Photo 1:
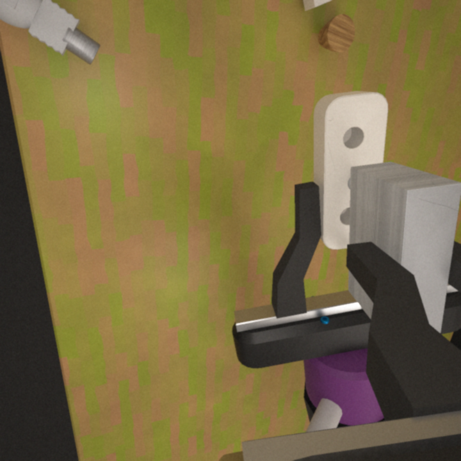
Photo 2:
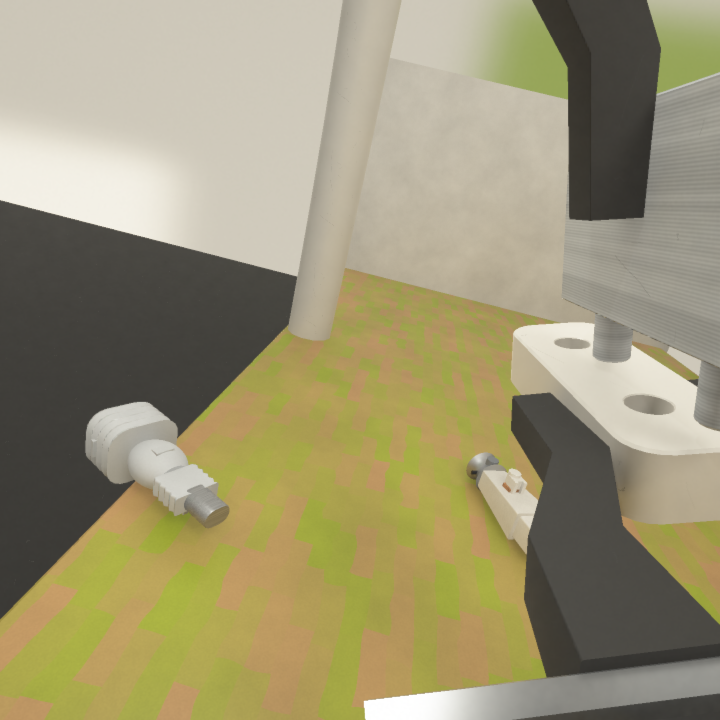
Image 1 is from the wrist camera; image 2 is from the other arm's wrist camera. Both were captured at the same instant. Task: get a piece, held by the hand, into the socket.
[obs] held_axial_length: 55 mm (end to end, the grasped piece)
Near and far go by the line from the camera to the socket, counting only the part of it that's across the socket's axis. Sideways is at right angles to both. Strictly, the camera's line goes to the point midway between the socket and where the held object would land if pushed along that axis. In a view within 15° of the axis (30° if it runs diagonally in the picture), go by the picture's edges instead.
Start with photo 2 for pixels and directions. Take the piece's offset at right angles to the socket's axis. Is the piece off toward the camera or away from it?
toward

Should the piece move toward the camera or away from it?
away

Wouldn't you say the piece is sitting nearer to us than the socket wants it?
Yes

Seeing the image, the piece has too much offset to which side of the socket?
The right

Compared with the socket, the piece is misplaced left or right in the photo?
Right

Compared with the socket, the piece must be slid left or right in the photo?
Left

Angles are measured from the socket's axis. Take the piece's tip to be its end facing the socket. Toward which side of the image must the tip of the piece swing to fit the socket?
Left

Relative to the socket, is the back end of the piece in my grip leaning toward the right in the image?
No

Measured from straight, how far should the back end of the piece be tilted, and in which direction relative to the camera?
4°, toward the camera

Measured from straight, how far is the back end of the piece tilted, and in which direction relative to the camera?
4°, away from the camera

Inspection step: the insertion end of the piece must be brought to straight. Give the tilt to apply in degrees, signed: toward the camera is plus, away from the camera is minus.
-4°
